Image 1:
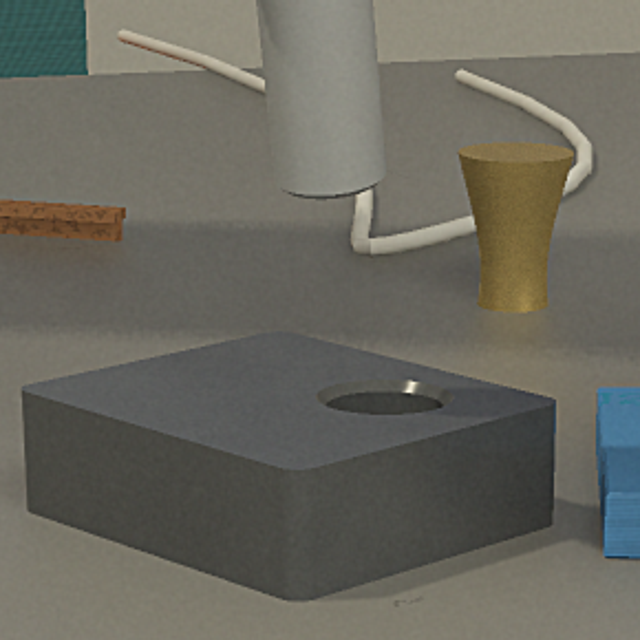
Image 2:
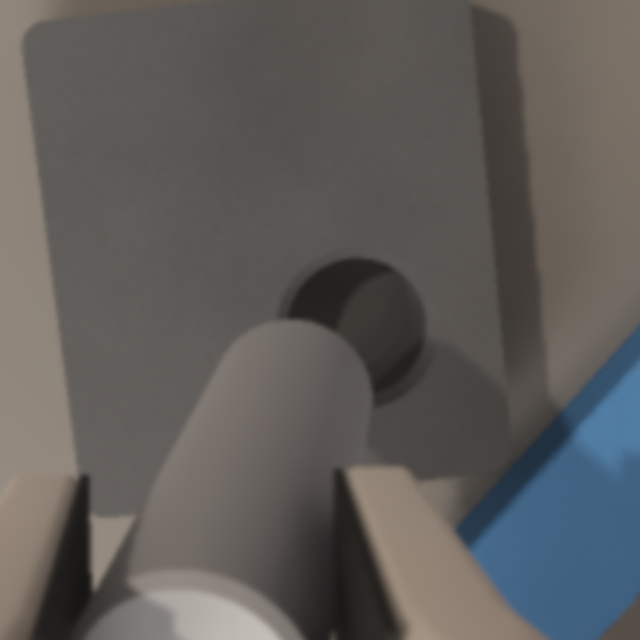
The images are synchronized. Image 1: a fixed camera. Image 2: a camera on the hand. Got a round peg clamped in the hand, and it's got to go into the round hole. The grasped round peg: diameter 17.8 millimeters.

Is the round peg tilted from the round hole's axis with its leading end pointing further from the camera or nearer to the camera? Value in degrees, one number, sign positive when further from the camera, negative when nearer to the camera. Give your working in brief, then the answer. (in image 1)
If it were straight, the round peg would be seen about 80° from end-on
It's seen about 70° from end-on
Its back end leans 80 - 70 = 10° nearer to the camera, so its leading end points further from the camera
=> +10
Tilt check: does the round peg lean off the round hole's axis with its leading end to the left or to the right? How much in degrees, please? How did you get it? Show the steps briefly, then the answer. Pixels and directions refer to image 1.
Leading end at [331, 180]
20 mm back along its center line: [319, 56]
If it were straight, that would be at [330, 51]
The difference has a component of 10.7 px to the left
At about 6.47 px/mm, that's 10.7 / 6.47 = 1.7 mm
Its back end leans asin(1.7 / 20) = 5° that way, so its leading end points to the right
=> 5° right
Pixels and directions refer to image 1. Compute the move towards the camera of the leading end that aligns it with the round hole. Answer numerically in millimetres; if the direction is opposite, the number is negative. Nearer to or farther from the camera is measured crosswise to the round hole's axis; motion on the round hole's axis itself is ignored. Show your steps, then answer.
Image 1: leading end at [331, 180], round hole at [384, 396]
Image 2: leading end at [293, 393], round hole at [358, 329]
Let g be the gap along the axis, d the offset away from image 1's camera, and s the offset to the right in image 1
s ≈ -8.6 mm
In image 1 it looks 33.7 mm out along the axis: 0.97 g + 0.25 d = 33.7
In image 2 it looks -10.0 mm across the axis (right is positive): 0.93 d + 0.36 s = -10.0
Solving: g = 36.7 mm, d = -7.4 mm
=> -7.4
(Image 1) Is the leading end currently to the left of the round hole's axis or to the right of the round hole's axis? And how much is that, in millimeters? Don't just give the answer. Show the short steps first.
Leading end at [331, 180], round hole at [384, 396]
Gap along the axis ≈ 36.8 mm
Pushed straight in, it lands at [332, 408]
Its miss has a component of 52.5 px to the left
Scale that way ≈ 6.08 px/mm
Offset = 52.5 / 6.08 = 8.6 mm
=> 8.6 mm left
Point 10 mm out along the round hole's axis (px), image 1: [384, 337]
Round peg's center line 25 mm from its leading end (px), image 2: [265, 474]
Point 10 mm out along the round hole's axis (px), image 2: [366, 343]
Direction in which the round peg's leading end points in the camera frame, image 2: [0.15, -0.19, 0.97]
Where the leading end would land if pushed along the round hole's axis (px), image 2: [276, 333]
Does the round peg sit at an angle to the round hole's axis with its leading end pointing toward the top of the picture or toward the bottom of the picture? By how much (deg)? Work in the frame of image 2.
5° up
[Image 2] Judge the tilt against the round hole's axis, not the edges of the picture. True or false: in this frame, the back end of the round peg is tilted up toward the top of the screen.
False
